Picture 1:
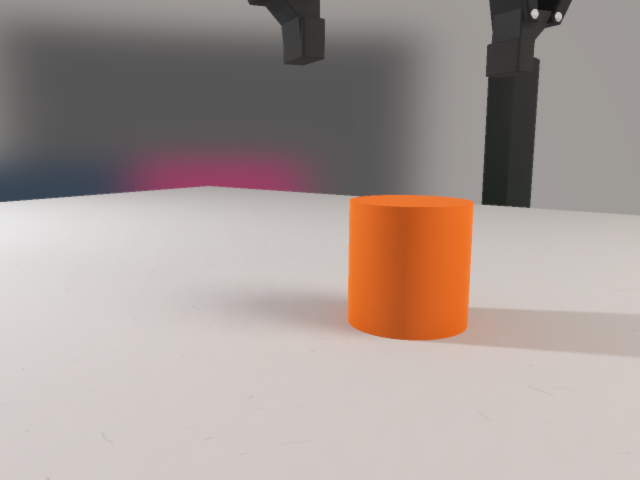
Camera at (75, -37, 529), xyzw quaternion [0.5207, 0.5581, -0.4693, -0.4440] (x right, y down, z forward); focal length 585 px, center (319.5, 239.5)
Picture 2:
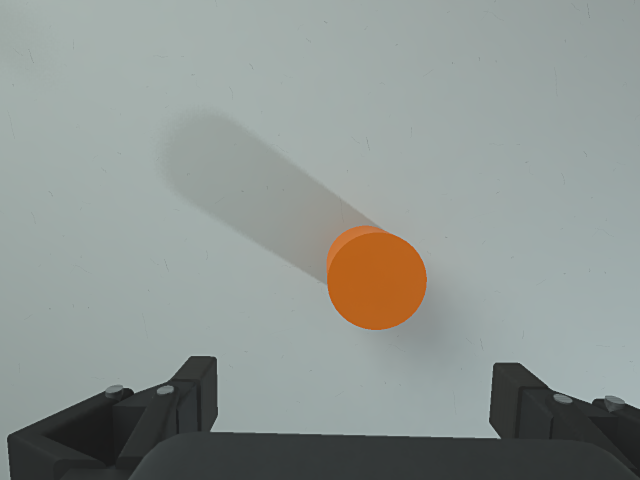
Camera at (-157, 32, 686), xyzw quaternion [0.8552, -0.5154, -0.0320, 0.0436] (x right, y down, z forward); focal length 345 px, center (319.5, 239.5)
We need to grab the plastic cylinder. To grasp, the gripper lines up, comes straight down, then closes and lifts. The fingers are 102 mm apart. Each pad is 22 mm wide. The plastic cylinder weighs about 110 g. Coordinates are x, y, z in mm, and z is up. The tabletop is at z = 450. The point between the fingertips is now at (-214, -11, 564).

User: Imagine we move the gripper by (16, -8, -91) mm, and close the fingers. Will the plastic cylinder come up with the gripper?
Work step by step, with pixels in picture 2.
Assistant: Open fingertips: (283, 295) and (444, 298)
Their height above the table: 23 mm
Way in: clear.
The fingers overlap it by 31 mm from their tips.
Width at the pads: 51 mm
Once gripped, the pads press on it about 10° from head-on.
Weight: about 110 g
Center of mass: (370, 271), 18 mm horizontally from the middle of where it's gripped
The pads can hold that.
Answer: Yes.

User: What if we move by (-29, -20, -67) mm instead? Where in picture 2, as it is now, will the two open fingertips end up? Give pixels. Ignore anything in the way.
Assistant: (261, 382) and (438, 386)

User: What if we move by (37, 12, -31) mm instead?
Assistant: (250, 270) and (476, 274)

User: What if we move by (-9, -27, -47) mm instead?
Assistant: (285, 376) and (483, 381)

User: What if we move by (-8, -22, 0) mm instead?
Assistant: (261, 431) and (530, 437)

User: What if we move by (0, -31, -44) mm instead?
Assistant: (298, 367) and (500, 372)

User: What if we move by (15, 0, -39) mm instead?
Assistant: (255, 318) and (467, 322)

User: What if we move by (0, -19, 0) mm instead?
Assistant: (263, 409) and (534, 416)
